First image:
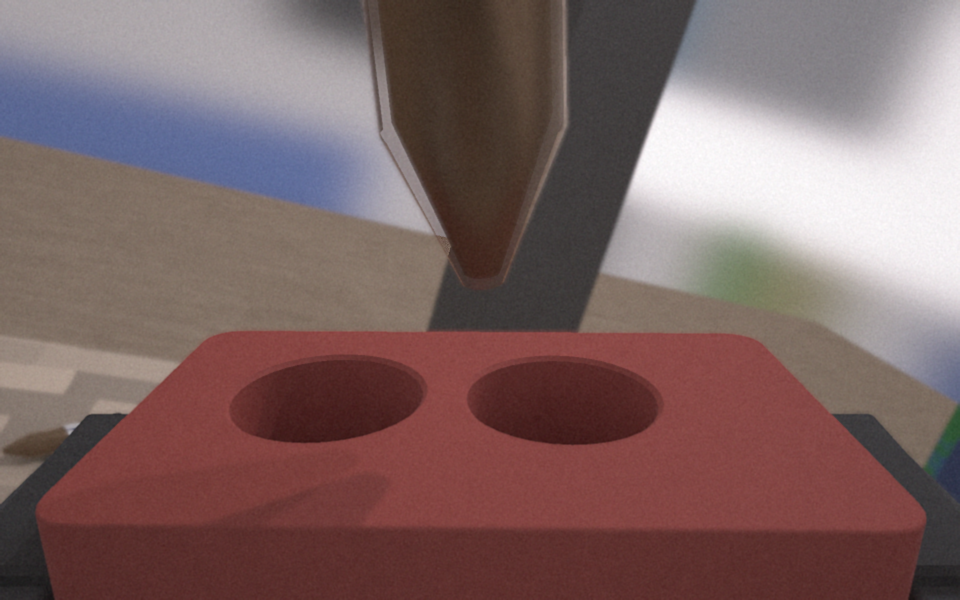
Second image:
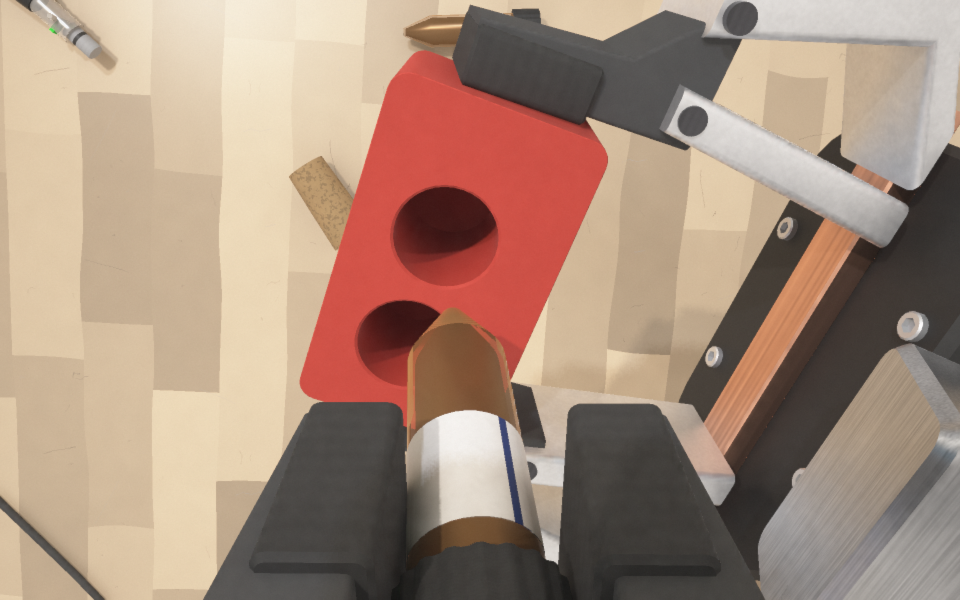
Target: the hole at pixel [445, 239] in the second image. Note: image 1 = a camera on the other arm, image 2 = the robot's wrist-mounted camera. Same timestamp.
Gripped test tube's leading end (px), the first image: (482,281)
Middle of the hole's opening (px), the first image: (561,394)
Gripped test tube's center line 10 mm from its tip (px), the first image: (474,147)
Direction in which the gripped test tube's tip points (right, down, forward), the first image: [0.06, 0.90, 0.43]
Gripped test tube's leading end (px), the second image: (452,316)
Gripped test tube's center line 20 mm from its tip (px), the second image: (461,408)
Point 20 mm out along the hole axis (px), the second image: (437,295)
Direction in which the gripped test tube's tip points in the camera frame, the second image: [-0.08, -0.52, 0.85]
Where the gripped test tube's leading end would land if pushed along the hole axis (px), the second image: (455,284)
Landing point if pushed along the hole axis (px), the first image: (482,415)

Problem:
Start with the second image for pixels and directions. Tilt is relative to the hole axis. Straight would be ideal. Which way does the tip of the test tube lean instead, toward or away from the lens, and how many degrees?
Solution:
Toward the lens, 5°

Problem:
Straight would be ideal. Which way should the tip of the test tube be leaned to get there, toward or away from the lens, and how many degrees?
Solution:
Away from the lens, 5°

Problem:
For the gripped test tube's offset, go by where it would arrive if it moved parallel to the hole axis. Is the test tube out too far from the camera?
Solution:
Yes
